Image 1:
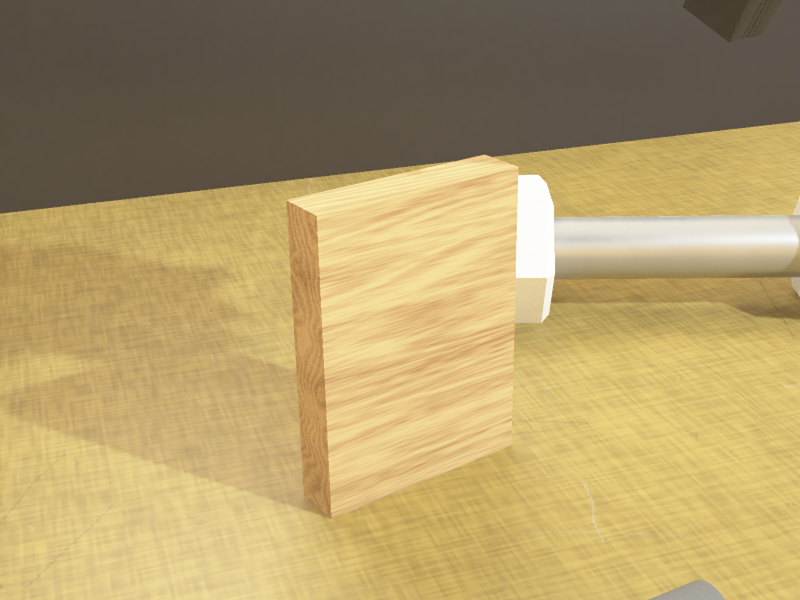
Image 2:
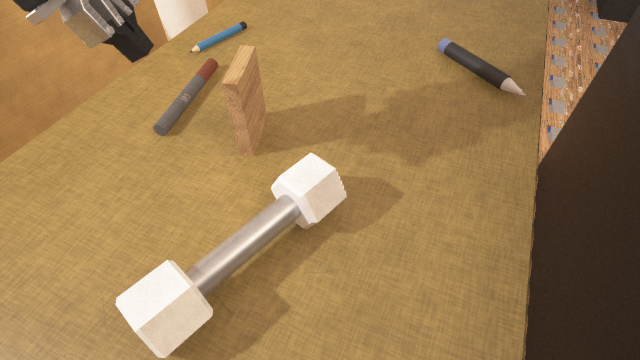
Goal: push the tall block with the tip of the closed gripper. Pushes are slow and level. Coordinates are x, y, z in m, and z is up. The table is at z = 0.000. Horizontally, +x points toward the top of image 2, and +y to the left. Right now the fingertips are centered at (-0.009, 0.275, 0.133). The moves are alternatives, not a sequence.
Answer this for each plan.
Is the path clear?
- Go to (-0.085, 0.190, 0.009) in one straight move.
No
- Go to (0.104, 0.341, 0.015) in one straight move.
Yes
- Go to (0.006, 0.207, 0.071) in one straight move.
No
